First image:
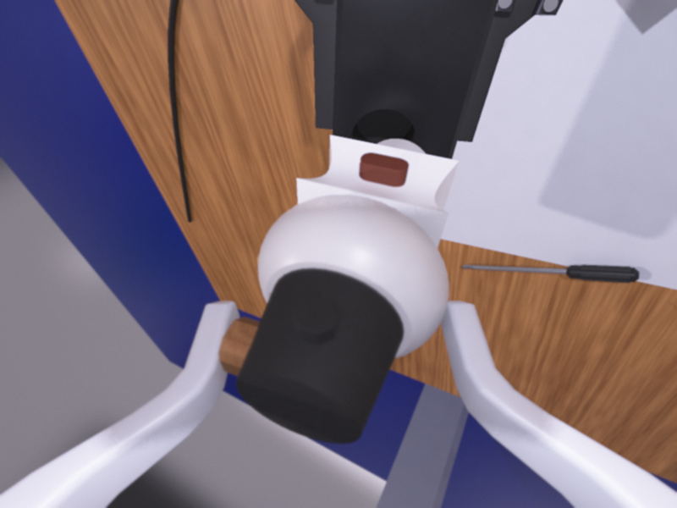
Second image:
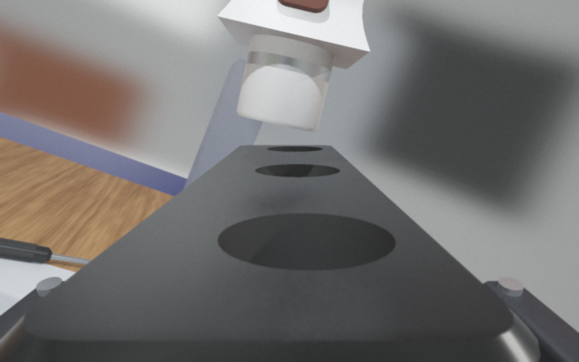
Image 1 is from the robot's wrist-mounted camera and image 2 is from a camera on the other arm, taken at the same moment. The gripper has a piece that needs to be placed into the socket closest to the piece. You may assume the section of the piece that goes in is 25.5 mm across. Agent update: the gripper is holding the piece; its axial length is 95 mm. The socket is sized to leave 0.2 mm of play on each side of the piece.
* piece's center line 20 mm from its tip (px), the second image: (291, 57)
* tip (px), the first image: (397, 169)

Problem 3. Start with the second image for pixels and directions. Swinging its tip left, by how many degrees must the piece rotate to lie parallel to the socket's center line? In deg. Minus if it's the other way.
-13

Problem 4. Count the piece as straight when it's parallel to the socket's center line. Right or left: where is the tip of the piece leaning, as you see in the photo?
left
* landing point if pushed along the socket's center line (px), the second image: (277, 168)
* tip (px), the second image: (276, 123)
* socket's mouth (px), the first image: (383, 141)

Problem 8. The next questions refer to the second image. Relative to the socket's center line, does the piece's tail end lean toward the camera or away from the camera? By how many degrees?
away, 1°
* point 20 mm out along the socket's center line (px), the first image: (381, 167)

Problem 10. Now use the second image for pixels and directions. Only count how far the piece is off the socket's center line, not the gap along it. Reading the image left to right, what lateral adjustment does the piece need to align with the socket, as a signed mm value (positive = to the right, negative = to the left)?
+6.3 mm
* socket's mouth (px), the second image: (297, 170)
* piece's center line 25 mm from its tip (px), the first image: (381, 207)
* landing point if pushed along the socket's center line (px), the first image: (397, 151)

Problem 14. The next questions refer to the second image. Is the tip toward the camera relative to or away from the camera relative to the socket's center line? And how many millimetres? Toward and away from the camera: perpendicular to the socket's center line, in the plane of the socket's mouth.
away, 3.7 mm
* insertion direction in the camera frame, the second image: [0.00, 0.98, 0.18]
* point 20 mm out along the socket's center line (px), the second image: (297, 103)

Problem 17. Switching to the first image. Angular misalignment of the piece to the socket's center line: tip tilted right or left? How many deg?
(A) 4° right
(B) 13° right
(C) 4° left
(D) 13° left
B

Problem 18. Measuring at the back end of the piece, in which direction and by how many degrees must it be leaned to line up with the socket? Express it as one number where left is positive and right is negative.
-13°
